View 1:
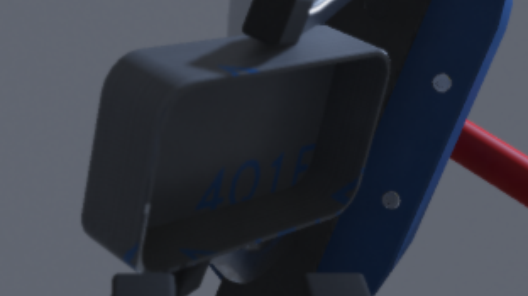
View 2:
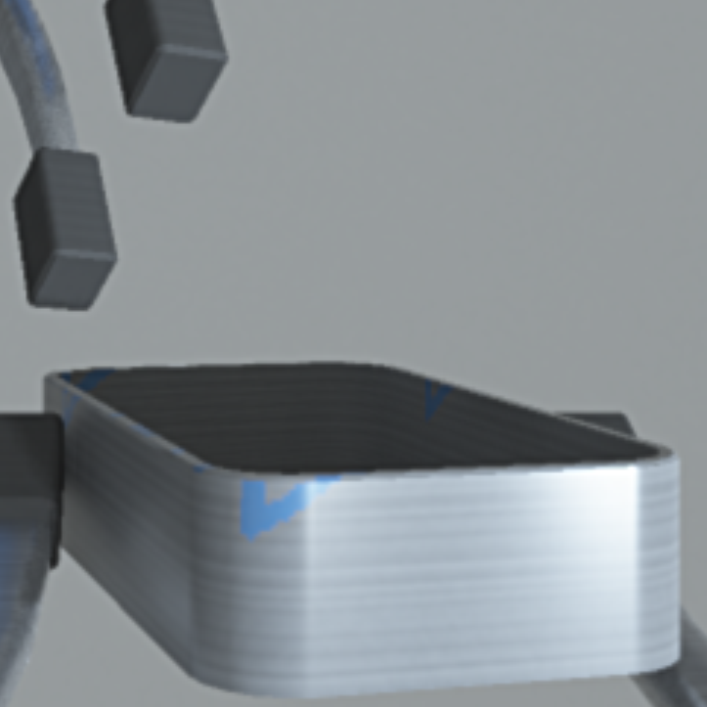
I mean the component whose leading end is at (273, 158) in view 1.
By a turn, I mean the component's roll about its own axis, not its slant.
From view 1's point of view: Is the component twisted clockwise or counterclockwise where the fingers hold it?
Counterclockwise

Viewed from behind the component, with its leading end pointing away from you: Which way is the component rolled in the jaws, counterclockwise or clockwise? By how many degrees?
Clockwise, 14 degrees

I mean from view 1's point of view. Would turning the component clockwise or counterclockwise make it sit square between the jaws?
Clockwise
